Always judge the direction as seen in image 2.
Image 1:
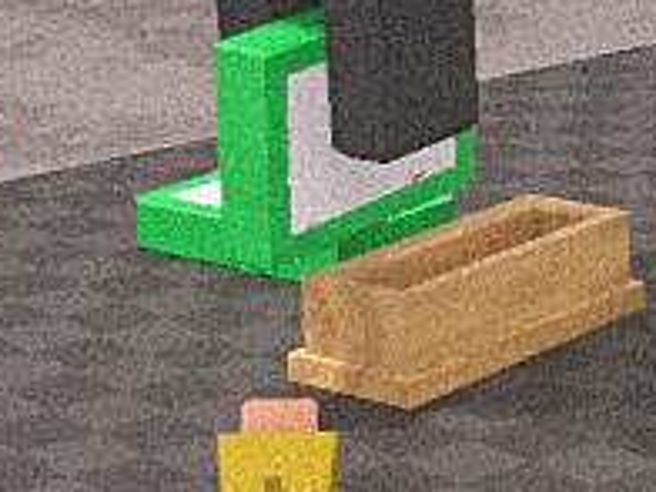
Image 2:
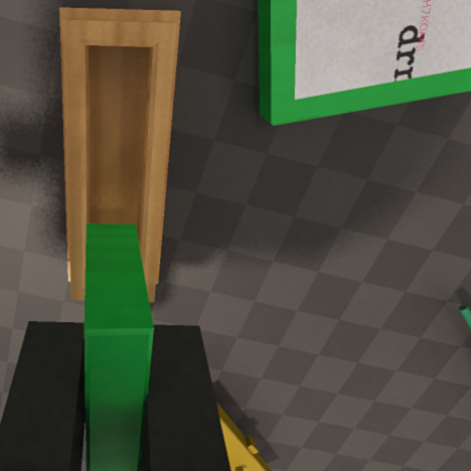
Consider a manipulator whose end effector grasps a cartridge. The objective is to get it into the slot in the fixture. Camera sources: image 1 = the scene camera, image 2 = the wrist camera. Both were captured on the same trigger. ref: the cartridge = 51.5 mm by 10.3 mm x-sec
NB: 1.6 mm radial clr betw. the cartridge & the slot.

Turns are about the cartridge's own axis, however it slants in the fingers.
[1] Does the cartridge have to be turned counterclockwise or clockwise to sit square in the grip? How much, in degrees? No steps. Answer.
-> 0 degrees
